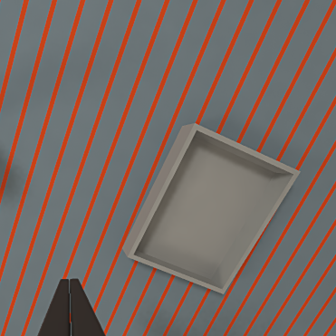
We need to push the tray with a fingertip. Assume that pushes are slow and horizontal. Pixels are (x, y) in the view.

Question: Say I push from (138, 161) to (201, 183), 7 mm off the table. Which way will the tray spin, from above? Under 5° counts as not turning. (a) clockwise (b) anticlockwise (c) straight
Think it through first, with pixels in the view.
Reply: In the view, it goes mostly right.
The center of mass is at (201, 212).
The push's line passes above the center of mass.
Pushing right, above the center of mass, turns it clockwise.
Answer: a
